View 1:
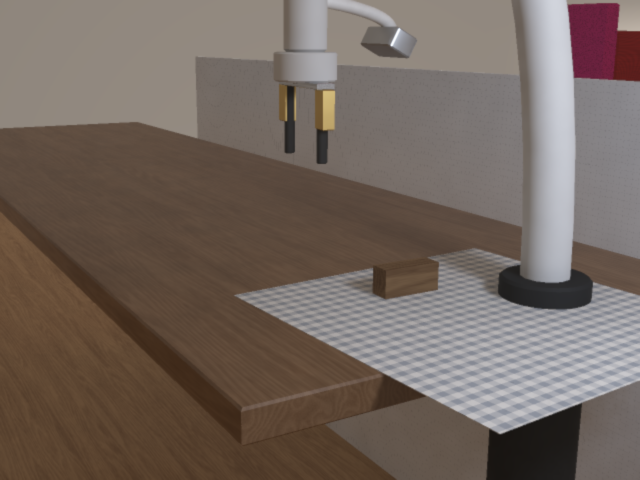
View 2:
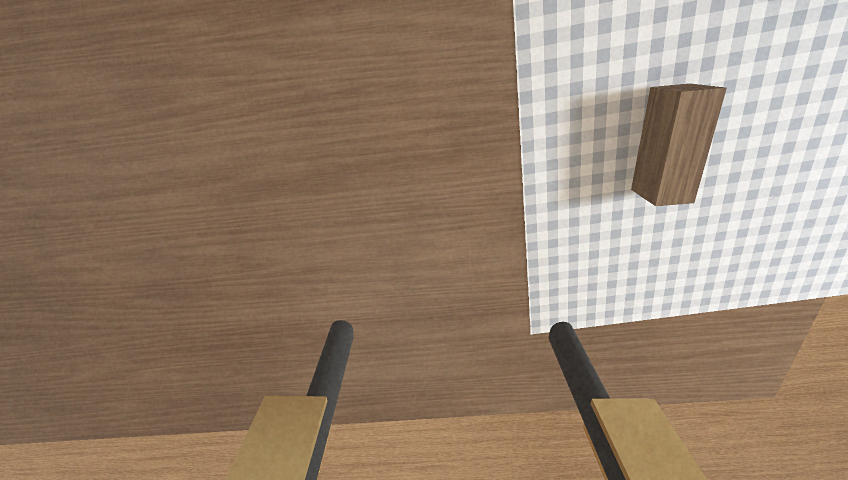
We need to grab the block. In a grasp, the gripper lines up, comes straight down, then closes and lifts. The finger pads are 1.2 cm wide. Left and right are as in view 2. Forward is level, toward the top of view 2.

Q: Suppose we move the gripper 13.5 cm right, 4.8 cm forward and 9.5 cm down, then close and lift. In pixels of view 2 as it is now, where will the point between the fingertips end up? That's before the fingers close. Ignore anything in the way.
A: (680, 152)

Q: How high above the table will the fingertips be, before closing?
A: 2.4 cm

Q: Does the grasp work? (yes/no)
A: yes

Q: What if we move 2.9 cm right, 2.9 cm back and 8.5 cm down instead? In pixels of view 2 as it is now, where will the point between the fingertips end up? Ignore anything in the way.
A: (486, 275)

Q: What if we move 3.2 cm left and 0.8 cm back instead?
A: (372, 345)

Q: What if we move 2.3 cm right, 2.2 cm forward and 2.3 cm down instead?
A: (502, 255)

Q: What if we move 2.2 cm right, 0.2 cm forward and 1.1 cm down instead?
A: (501, 309)
